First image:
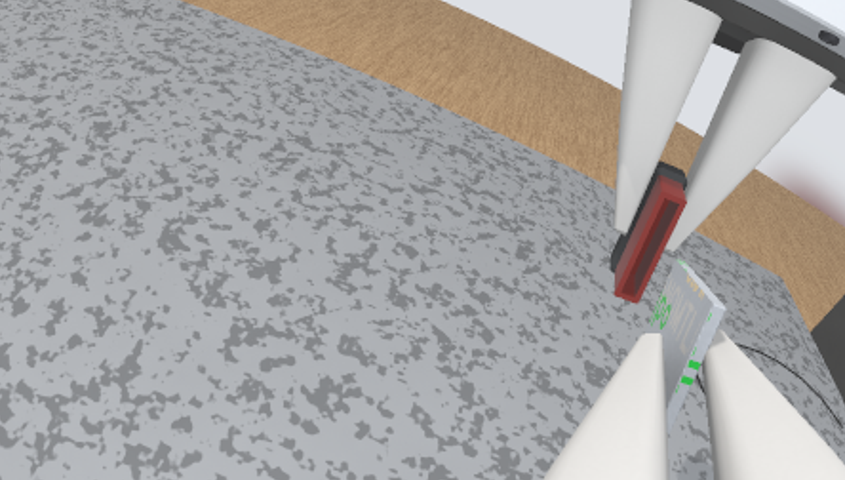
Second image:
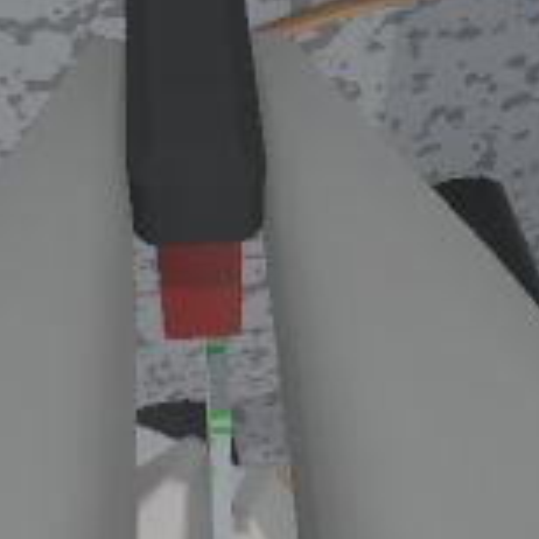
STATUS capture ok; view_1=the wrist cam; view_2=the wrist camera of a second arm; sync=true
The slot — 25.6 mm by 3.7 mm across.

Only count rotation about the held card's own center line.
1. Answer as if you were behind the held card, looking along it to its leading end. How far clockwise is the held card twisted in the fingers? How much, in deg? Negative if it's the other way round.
+27
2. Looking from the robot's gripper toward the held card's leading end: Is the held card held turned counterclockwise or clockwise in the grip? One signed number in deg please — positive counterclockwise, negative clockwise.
-27
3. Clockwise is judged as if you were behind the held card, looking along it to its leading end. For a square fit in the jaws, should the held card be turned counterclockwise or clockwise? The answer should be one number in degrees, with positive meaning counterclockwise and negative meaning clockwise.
+27
